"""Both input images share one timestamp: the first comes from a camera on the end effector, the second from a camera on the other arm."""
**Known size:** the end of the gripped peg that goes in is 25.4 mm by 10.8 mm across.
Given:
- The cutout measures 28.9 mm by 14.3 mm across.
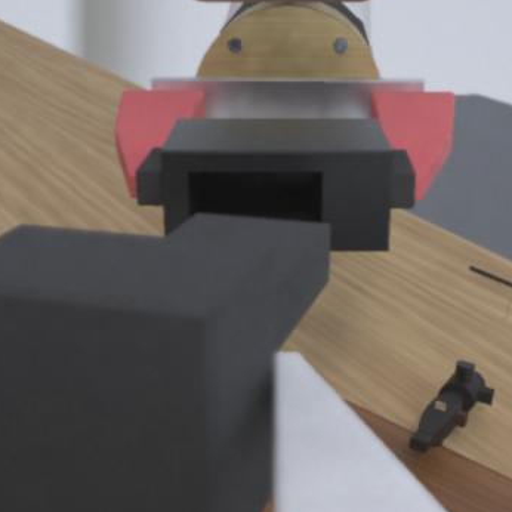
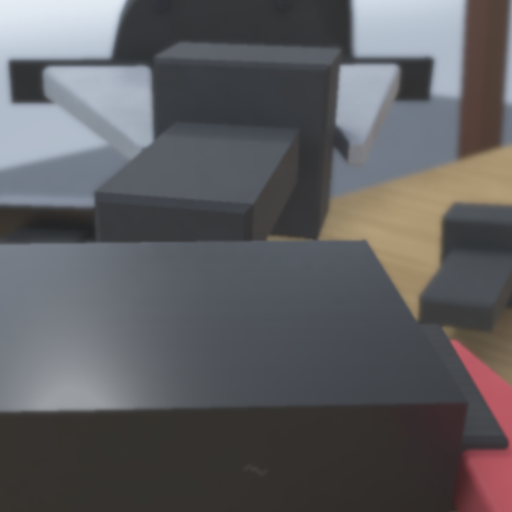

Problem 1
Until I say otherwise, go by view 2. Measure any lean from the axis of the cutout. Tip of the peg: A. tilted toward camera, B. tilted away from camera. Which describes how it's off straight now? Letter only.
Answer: A
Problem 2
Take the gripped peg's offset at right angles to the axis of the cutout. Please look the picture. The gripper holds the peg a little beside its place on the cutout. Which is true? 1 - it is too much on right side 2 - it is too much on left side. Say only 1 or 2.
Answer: 2
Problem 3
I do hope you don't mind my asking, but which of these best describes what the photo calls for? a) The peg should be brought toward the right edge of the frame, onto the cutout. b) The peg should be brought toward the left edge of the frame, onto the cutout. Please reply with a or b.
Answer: a
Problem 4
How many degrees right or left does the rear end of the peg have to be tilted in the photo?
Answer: 16° left.
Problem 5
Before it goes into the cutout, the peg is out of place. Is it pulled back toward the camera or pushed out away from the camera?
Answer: Pulled back
